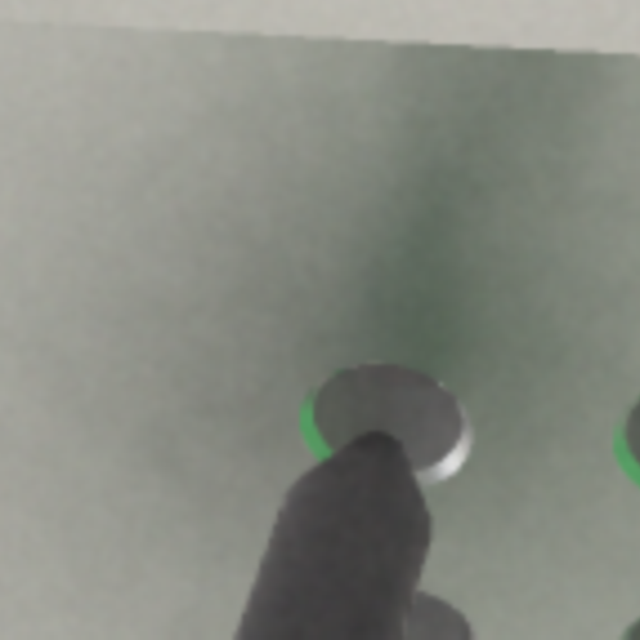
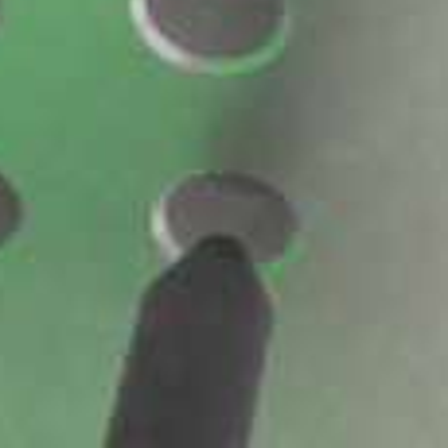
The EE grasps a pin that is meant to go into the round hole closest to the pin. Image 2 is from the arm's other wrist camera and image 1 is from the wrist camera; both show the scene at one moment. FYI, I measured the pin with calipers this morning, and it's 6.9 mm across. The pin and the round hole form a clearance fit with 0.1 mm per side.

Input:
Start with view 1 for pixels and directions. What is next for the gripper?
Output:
Swing the pin's tail end 2 deg right, pivoting on its leading end. Then push it straight in.
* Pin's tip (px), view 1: (378, 453)
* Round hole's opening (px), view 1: (385, 427)
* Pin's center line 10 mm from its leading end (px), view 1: (324, 621)
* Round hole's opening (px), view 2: (227, 227)
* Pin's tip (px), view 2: (220, 252)
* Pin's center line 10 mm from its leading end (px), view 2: (186, 404)
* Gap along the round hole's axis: 2 mm
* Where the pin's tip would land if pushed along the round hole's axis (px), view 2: (227, 229)
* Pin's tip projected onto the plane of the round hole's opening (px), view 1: (385, 426)
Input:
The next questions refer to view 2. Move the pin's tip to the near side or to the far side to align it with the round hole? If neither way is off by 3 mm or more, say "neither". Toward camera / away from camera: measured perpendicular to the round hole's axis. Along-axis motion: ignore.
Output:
neither
